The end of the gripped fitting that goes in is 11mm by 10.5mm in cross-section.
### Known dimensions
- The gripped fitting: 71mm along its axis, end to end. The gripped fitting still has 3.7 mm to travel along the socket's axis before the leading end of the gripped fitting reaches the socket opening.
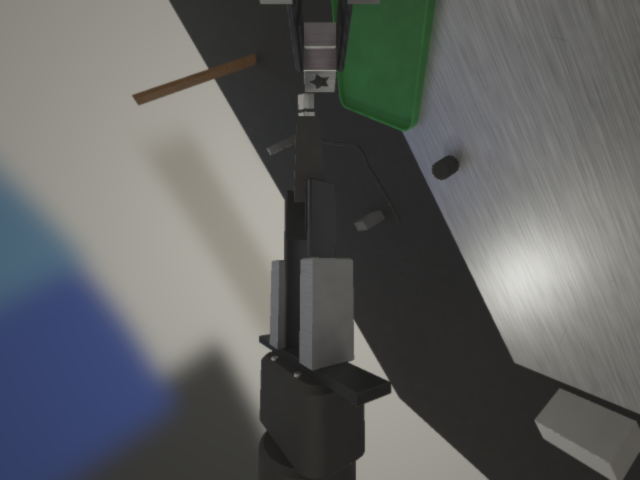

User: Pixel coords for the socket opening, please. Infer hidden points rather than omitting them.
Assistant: (319, 81)
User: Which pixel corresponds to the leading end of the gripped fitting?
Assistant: (306, 94)
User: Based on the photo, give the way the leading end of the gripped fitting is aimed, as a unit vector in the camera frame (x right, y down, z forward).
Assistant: [-0.02, -0.95, -0.30]
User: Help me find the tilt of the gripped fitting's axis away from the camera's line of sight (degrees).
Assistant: 77.6°
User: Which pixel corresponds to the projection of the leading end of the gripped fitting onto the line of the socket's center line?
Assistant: (319, 87)
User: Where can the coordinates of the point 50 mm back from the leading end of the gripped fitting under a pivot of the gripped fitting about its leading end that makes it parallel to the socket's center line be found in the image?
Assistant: (305, 165)
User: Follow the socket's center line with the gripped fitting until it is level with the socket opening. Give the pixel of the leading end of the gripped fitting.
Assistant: (306, 89)
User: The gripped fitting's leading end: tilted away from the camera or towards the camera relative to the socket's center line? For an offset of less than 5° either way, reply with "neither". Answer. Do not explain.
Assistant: towards
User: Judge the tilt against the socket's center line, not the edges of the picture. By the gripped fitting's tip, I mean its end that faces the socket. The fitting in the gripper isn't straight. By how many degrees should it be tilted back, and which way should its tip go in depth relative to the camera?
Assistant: 23.9°, tip away from the camera
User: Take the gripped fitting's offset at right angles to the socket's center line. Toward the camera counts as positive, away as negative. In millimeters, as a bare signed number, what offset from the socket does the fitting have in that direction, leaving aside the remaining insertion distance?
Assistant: -7.4
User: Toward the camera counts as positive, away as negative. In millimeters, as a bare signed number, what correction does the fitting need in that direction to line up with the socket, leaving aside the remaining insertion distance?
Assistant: 7.4
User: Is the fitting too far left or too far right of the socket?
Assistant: left
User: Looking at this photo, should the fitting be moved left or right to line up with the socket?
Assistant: It should be moved right.
